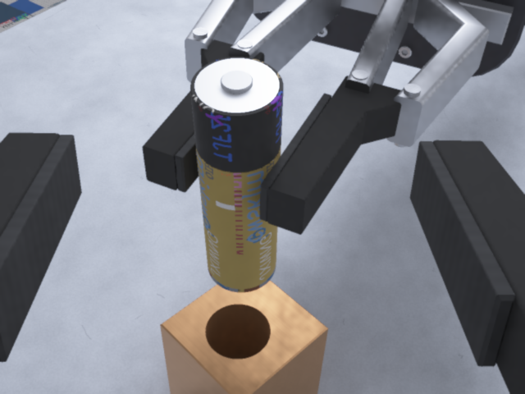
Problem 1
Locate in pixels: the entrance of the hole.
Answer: (238,330)
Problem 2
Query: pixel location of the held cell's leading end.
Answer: (241,264)
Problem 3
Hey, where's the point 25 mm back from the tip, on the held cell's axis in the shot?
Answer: (240,212)
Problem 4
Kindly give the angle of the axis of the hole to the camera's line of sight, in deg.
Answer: 34
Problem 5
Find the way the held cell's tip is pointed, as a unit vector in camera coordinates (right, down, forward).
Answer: [-0.01, 0.66, 0.76]
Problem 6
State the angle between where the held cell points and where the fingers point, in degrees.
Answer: 95
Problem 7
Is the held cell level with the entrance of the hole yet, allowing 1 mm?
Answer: no
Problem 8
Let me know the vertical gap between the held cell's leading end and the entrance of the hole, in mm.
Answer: 36
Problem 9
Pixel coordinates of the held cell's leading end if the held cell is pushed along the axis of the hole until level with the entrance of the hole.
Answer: (241,331)
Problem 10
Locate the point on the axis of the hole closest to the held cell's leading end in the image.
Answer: (237,263)
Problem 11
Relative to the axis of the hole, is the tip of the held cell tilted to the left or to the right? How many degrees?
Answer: 1 degree right
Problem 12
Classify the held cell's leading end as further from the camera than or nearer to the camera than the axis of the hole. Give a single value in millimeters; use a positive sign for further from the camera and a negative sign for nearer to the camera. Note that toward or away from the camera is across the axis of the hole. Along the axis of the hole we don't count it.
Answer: 0
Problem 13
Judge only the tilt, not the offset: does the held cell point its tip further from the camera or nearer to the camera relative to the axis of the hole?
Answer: further
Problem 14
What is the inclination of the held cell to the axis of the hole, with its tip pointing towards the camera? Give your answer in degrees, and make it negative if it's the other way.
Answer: -5
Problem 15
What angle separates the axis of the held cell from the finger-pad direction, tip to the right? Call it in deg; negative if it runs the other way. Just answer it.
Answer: -1
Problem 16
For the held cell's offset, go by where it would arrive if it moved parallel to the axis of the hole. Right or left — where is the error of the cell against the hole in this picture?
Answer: Right
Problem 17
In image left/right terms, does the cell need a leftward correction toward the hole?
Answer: Yes
